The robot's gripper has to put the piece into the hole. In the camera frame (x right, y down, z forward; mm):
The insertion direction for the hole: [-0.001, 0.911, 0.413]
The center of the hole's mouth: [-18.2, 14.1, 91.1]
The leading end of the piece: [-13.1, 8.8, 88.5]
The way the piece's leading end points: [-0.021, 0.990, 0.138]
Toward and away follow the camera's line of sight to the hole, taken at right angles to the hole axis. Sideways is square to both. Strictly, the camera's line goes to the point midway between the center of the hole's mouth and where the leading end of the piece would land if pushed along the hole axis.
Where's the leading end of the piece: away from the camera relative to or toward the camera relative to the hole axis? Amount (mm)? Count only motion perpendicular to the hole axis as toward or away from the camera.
Toward, 1 mm
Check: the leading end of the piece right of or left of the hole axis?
Right
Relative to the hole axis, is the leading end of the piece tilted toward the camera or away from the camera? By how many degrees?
Toward, 15.9 degrees
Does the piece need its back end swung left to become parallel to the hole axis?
Yes
